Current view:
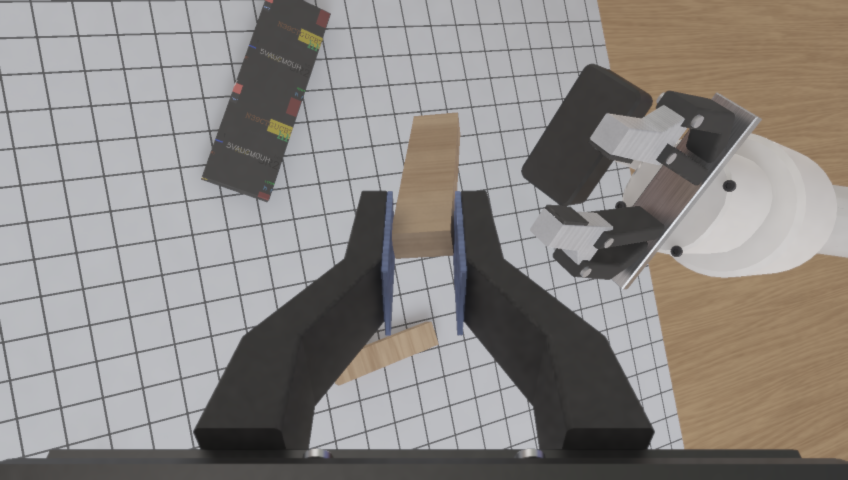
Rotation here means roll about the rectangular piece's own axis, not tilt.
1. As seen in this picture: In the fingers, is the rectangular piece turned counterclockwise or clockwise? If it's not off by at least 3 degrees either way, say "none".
Counterclockwise
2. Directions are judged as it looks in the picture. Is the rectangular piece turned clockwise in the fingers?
No
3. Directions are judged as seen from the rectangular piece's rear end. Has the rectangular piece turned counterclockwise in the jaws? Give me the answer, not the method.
Yes
